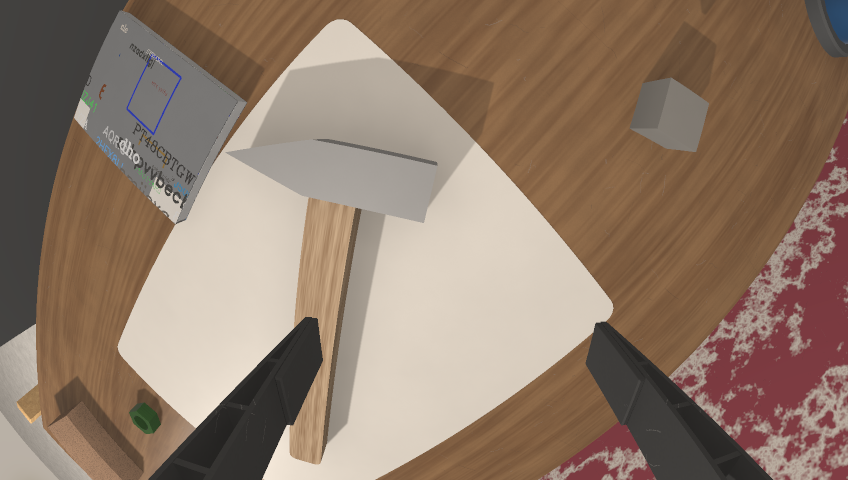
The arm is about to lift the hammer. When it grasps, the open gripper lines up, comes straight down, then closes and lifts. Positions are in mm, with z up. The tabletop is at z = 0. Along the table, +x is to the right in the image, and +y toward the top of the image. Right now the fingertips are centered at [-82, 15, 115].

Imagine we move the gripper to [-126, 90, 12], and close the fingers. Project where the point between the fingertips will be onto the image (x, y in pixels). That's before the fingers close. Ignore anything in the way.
[371, 124]

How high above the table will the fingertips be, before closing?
12 mm

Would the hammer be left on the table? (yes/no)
yes
